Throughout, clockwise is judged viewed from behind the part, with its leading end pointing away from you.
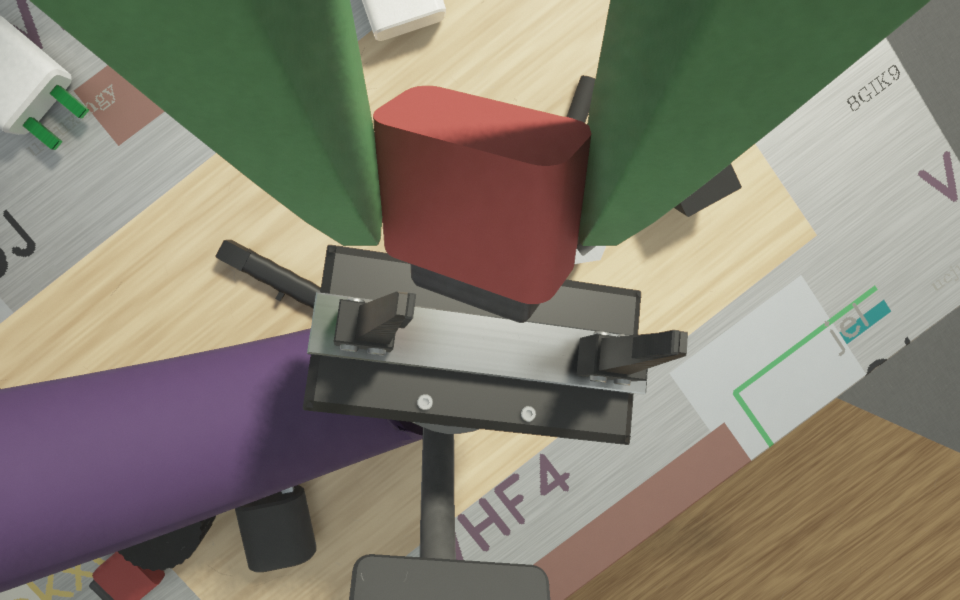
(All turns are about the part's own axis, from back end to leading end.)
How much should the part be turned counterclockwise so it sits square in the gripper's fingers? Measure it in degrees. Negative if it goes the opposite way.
28

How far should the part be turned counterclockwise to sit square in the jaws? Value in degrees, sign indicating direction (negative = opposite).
28
